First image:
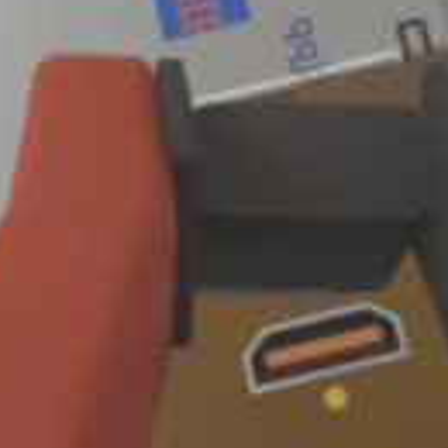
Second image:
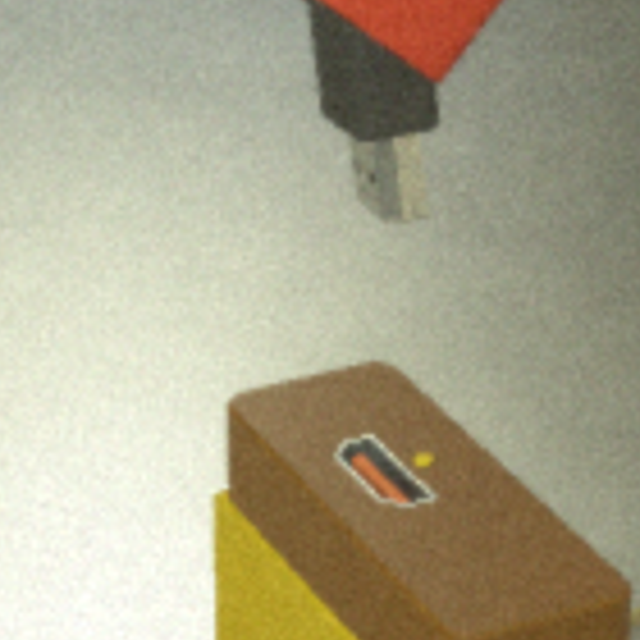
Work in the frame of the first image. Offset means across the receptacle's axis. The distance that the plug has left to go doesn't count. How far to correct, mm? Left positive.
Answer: -1.4 mm
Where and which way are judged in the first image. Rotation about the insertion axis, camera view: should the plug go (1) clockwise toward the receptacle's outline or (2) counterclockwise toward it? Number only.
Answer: 2
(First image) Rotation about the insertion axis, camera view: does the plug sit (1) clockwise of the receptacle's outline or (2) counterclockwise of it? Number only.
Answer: 1
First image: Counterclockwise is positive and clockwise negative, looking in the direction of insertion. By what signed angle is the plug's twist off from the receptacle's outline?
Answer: -11.8°
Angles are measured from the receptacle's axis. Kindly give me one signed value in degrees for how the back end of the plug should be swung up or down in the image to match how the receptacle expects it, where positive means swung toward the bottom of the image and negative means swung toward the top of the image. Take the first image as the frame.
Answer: +3.4°
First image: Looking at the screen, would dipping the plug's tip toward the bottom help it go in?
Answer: No
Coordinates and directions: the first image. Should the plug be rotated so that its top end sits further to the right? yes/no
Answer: no
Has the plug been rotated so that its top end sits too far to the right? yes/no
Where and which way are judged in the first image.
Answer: yes
